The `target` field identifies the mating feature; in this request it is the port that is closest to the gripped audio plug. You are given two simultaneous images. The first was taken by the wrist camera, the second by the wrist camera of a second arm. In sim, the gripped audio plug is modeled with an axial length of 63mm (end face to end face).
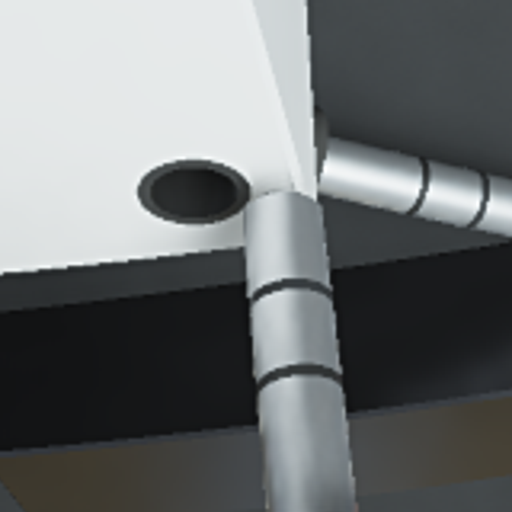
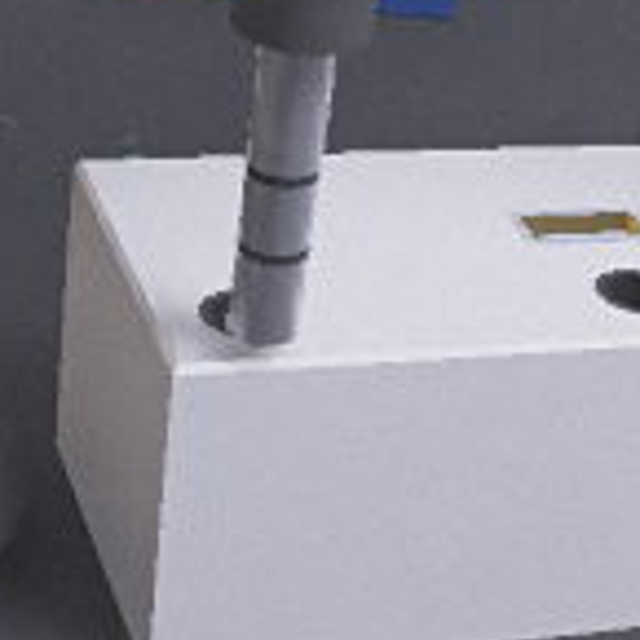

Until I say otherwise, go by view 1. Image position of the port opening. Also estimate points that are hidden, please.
(193, 192)

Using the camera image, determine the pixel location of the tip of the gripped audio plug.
(281, 205)

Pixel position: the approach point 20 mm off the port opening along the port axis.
(194, 410)

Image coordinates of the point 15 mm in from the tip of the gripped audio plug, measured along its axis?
(297, 367)

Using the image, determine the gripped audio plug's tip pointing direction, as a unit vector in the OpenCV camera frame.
[-0.08, -0.68, 0.73]

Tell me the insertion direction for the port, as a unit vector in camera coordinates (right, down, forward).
[-0.04, -0.68, 0.73]

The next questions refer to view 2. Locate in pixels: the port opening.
(249, 313)

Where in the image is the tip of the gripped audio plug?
(262, 335)

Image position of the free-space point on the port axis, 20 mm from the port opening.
(271, 112)

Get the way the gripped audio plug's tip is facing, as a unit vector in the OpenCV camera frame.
[-0.16, 0.86, 0.48]

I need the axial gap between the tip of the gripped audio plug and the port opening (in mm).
2 mm

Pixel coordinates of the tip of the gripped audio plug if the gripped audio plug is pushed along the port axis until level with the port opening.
(260, 352)

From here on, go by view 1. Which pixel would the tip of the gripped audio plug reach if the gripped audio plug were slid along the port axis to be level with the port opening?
(280, 188)

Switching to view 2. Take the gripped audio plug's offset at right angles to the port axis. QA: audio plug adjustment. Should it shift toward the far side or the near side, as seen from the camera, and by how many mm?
Far side, 7 mm

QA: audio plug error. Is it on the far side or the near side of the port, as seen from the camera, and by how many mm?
Near side, 7 mm

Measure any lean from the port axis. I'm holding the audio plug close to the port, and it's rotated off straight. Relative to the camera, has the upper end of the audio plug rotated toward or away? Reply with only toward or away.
toward

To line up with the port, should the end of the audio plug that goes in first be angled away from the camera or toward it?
toward

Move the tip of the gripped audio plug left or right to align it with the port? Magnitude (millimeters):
left, 1 mm

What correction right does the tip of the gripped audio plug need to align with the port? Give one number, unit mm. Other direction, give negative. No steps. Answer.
-1

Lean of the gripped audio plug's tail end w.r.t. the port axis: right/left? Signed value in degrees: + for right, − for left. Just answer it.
0.5

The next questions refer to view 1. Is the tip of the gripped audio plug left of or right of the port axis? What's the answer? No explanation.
right
